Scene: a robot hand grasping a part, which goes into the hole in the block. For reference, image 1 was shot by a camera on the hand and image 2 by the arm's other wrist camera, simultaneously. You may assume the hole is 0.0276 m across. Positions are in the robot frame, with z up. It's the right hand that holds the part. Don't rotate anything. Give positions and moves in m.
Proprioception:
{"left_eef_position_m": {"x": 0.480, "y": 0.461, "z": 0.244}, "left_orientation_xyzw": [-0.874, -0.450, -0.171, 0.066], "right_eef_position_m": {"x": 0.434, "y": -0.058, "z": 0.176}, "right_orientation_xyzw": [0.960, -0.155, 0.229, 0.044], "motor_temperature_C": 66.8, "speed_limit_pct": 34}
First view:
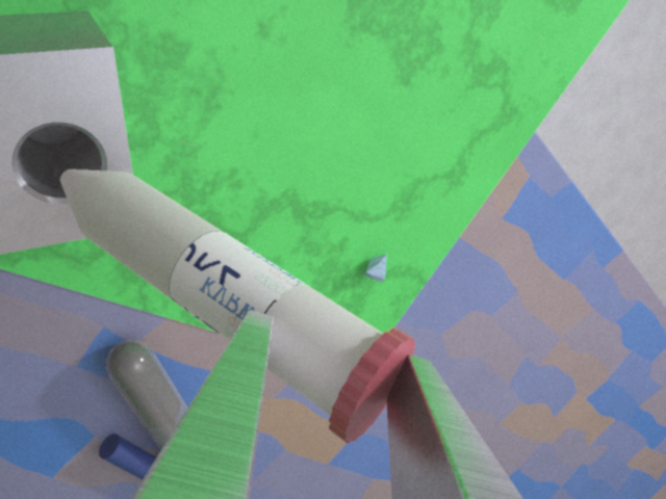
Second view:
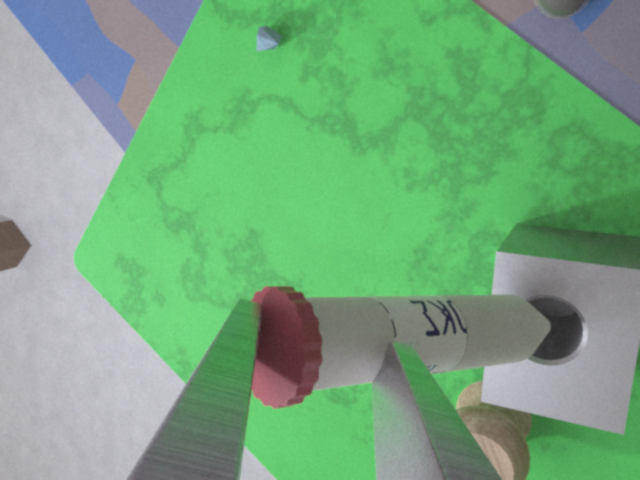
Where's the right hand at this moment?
{"x": 0.434, "y": -0.058, "z": 0.176}
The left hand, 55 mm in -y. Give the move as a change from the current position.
{"x": 0.000, "y": -0.055, "z": 0.000}
